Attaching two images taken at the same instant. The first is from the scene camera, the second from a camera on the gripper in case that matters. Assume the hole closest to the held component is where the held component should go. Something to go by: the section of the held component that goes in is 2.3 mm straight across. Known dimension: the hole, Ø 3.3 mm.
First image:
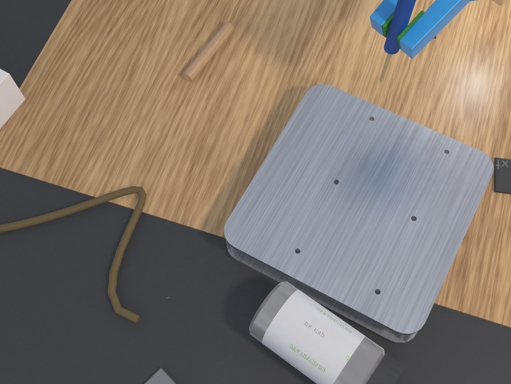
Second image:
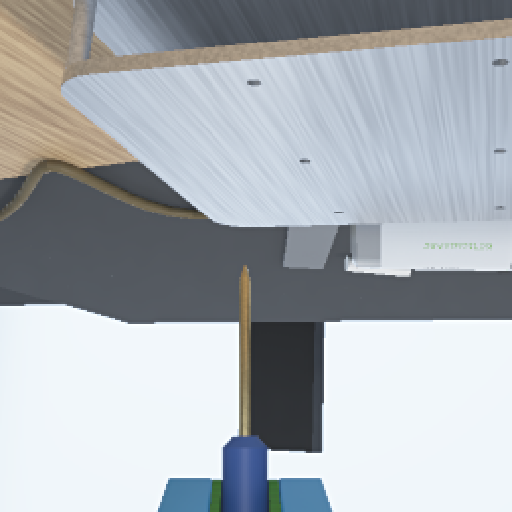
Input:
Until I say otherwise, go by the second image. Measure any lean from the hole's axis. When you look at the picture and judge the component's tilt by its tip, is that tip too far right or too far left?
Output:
The tip is too far left.
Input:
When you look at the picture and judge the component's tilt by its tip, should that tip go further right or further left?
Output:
The tip should go further right.
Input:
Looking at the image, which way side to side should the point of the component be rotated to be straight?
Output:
Right
